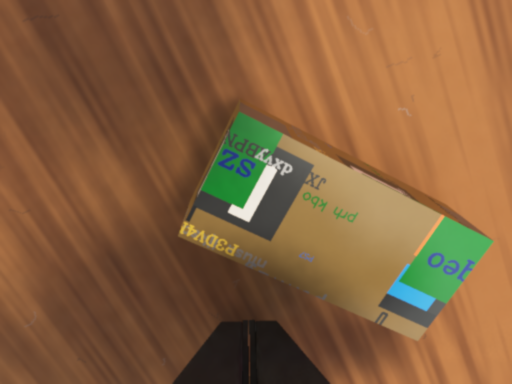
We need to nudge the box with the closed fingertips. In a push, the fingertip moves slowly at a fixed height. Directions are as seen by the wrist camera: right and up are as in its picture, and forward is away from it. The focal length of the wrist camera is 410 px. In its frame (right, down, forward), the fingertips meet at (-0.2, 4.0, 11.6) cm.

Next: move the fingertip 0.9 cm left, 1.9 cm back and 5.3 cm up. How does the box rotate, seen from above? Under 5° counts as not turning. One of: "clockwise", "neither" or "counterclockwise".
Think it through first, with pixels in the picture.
The push goes from (248, 334) to (211, 140).
In the picture, it goes mostly up.
The center of mass is at (328, 218). Projected to the push's height, it's at (323, 208).
The push's line passes left of the center of mass.
Pushing up, left of the center of mass, turns it clockwise.
Answer: clockwise
